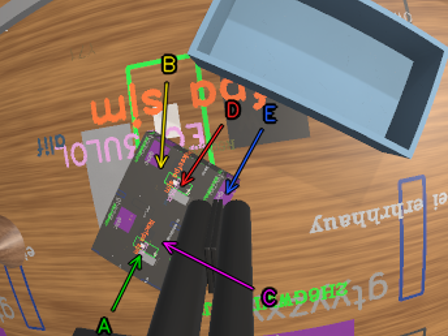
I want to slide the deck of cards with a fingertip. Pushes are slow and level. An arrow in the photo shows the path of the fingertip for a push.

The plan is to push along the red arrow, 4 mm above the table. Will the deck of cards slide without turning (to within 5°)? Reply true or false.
true
